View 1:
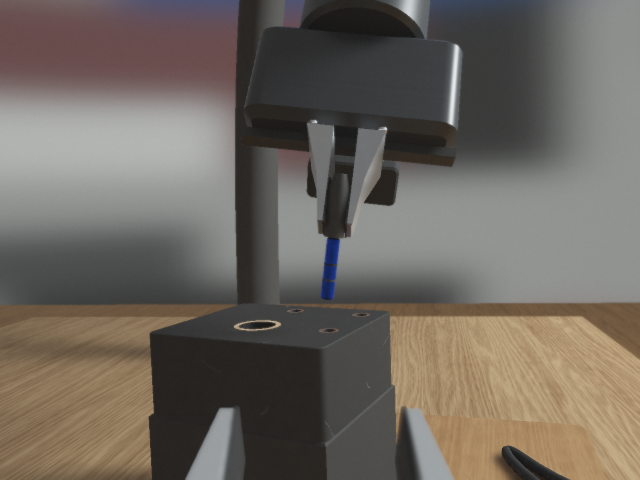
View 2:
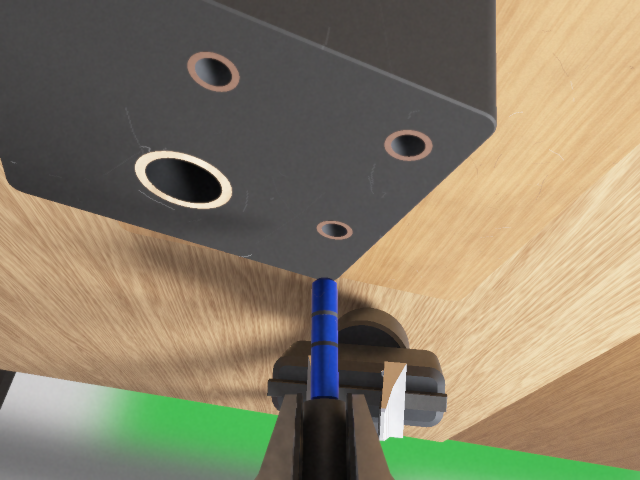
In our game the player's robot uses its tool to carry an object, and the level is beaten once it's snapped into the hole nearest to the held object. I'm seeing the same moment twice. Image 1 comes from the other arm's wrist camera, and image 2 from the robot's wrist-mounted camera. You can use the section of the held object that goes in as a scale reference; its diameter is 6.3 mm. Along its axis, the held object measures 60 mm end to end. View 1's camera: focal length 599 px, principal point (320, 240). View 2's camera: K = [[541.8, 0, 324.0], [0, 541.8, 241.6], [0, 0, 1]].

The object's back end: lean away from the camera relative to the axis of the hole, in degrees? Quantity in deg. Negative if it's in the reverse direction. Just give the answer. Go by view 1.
-1
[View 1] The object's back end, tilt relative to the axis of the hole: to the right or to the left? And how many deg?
8° right
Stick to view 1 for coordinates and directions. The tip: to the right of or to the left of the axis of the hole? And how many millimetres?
0 mm
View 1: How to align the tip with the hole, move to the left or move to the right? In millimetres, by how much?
0 mm
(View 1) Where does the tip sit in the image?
(326, 299)
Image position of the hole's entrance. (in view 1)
(328, 330)
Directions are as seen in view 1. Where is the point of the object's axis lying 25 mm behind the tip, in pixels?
(332, 247)
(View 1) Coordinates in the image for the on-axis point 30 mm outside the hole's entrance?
(326, 268)
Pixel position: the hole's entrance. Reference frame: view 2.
(334, 230)
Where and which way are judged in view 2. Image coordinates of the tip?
(324, 281)
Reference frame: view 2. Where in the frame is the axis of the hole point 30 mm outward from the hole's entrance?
(317, 337)
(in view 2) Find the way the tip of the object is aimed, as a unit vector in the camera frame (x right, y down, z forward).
[0.00, -0.88, 0.47]
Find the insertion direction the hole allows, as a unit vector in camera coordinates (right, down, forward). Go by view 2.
[0.14, -0.87, 0.48]
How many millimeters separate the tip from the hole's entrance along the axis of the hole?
15 mm
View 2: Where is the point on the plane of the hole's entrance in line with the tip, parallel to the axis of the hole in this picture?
(332, 229)
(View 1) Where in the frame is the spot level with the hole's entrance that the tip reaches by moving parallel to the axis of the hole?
(327, 330)
